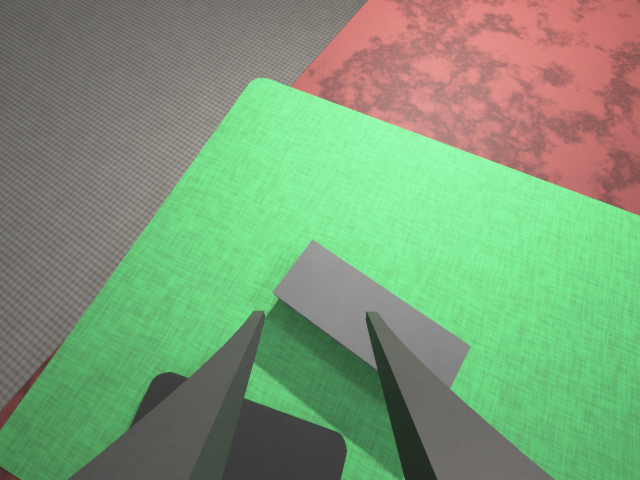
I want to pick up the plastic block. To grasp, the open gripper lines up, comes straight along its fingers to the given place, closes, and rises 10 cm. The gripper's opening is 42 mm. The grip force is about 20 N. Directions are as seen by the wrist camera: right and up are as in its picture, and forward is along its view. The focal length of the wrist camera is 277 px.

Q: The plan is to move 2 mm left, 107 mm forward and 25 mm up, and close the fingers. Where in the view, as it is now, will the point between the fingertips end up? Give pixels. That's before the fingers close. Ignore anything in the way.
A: (315, 248)

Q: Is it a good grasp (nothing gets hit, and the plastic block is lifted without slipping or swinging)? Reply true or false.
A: false

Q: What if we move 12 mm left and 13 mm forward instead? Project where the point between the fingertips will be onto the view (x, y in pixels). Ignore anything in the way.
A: (289, 307)

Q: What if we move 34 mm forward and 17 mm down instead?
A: (316, 330)

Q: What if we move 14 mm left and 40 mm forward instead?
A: (291, 295)

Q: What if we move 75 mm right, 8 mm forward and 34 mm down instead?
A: (485, 386)
